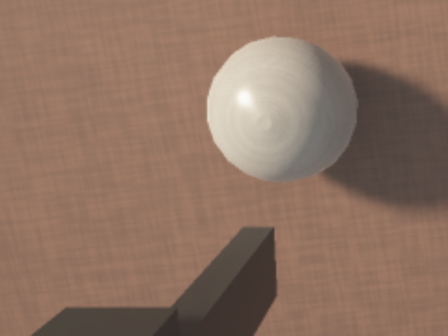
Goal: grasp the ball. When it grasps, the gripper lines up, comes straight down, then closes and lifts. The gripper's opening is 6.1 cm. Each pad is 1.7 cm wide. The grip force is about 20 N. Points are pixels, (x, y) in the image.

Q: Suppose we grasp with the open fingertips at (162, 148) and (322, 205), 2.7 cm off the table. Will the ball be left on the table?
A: Yes.
